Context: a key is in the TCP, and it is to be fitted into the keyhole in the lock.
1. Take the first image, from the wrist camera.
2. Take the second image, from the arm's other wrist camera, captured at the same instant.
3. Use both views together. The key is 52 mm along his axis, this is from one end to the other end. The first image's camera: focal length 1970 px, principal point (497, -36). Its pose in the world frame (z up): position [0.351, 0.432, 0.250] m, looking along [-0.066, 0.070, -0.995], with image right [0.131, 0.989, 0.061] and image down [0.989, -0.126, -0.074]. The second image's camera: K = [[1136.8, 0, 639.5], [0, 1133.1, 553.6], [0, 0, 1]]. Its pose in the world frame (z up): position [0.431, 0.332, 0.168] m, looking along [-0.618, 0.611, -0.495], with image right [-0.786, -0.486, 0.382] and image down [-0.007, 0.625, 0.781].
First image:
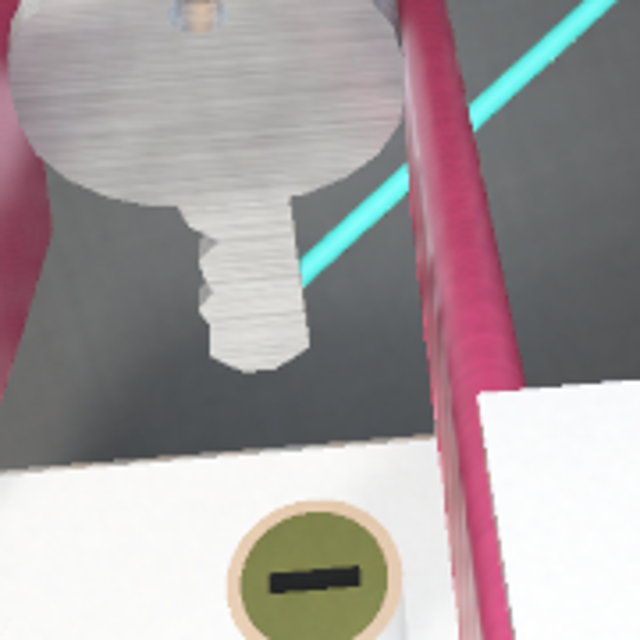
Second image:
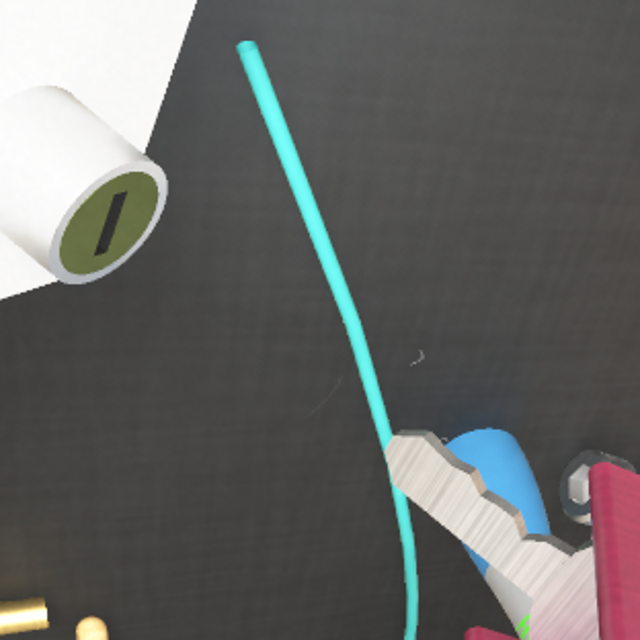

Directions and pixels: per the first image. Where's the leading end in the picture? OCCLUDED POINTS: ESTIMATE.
(259, 360)
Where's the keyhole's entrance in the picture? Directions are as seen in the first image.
(314, 580)
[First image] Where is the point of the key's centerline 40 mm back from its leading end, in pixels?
(207, 58)
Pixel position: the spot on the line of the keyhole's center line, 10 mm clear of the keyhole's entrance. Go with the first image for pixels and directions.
(307, 533)
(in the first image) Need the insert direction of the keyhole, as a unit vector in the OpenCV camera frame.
[0.00, 0.68, 0.74]
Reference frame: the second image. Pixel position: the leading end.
(393, 440)
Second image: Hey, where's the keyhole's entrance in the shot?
(110, 223)
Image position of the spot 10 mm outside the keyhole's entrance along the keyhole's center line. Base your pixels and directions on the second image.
(176, 278)
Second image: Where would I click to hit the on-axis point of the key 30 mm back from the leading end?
(590, 602)
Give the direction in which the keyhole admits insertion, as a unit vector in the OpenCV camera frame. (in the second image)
[-0.77, -0.64, -0.02]
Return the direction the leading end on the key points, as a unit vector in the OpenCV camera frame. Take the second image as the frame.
[-0.77, -0.64, -0.02]
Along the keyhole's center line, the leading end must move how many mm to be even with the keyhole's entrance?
42.0 mm
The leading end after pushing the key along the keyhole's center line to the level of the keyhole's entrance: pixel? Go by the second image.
(114, 210)
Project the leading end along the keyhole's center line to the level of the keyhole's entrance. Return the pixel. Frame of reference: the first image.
(294, 581)
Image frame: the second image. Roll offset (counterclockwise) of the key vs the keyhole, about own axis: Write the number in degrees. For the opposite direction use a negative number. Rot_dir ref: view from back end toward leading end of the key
0
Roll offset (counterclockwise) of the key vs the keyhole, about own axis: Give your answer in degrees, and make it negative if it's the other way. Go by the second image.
0
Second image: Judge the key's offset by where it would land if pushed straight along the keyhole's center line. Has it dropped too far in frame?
No
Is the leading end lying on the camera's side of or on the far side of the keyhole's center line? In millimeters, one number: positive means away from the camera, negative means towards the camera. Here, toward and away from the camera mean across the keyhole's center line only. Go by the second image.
-1.2
